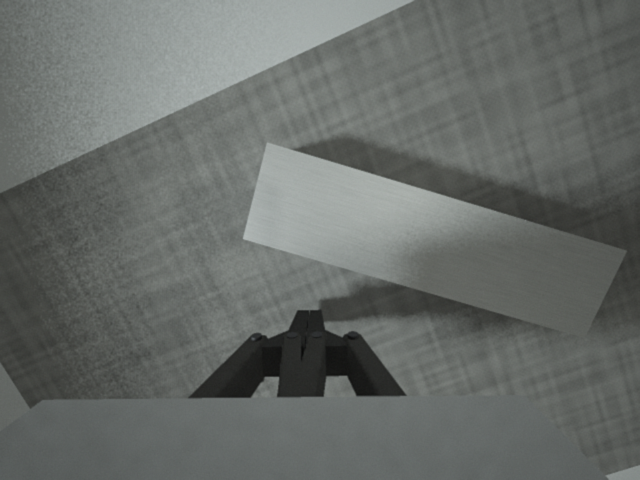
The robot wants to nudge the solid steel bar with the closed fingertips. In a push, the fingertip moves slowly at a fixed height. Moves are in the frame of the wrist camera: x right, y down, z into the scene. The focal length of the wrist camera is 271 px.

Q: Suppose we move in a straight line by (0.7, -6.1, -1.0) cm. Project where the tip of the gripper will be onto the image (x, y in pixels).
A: (322, 206)

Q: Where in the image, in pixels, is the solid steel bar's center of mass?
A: (421, 239)

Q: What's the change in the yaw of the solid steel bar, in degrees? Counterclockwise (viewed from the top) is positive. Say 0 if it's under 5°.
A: -19
